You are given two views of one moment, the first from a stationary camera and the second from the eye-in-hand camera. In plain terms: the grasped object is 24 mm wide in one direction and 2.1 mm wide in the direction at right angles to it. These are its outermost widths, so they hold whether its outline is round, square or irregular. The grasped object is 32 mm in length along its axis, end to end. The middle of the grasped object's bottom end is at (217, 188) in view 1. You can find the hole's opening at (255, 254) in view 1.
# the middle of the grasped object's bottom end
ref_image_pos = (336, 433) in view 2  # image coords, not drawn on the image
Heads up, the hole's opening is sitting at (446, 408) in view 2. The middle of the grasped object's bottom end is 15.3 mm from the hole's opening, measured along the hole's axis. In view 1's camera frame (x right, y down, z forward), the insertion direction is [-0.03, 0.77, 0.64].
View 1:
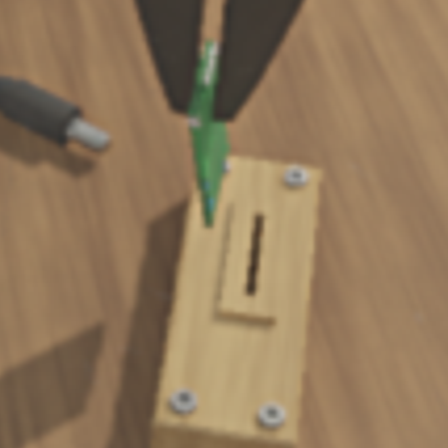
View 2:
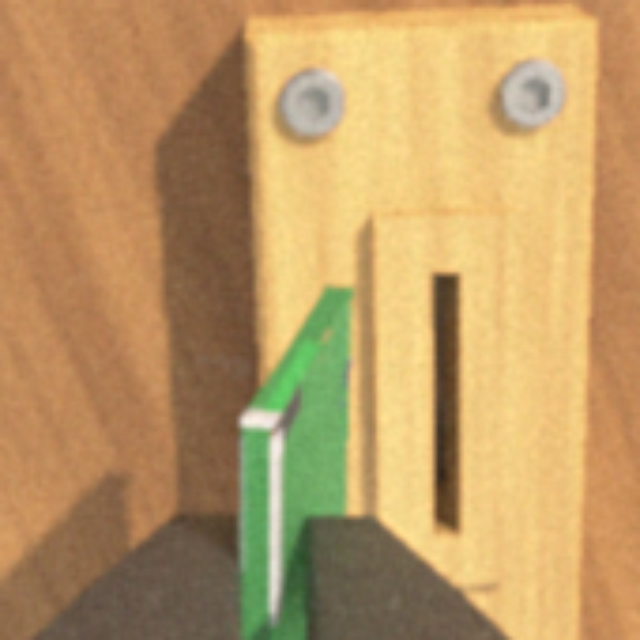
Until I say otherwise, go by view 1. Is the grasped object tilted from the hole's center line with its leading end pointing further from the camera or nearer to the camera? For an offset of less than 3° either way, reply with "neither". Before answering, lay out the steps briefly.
If it were straight, the grasped object would be seen about 44° from end-on
It's seen about 45° from end-on
Its tail end leans 45 - 44 = 1° further from the camera, so its leading end points nearer to the camera
So: neither

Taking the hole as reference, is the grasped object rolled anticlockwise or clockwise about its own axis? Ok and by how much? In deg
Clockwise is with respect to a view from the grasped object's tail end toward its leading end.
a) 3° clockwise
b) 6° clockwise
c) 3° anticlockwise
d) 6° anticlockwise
a

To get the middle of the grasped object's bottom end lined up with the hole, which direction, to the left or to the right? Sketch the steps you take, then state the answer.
Leading end at (217, 188), hole at (255, 254)
Gap along the axis ≈ 15.3 mm
Pushed straight in, it lands at (211, 236)
Its miss has a component of 45.5 px to the left
Scale that way ≈ 4.51 px/mm
Offset = 45.5 / 4.51 = 10.1 mm
So: Right

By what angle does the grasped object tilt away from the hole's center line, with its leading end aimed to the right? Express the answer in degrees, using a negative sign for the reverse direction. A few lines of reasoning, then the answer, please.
Leading end at (217, 188)
30 mm back along its center line: (202, 85)
If it were straight, that would be at (228, 87)
The difference has a component of 26.4 px to the left
At about 4.81 px/mm, that's 26.4 / 4.81 = 5.5 mm
Its tail end leans asin(5.5 / 30) = 11° that way, so its leading end points to the right
So: 11

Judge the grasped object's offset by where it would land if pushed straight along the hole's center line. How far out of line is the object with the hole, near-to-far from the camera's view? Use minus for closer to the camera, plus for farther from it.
+3.4 mm
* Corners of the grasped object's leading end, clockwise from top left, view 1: (220, 149), (230, 149), (213, 228), (203, 228)
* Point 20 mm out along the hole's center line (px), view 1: (263, 191)
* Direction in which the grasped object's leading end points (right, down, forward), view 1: [0.15, 0.78, 0.60]
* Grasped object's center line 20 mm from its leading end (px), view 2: (291, 532)
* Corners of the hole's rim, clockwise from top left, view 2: (431, 273), (460, 271), (460, 535), (432, 536)
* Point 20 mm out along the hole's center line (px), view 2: (470, 491)
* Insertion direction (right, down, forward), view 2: [0.01, -0.36, 0.93]
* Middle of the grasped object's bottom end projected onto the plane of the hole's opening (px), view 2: (330, 375)

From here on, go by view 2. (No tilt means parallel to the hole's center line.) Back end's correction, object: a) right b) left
a
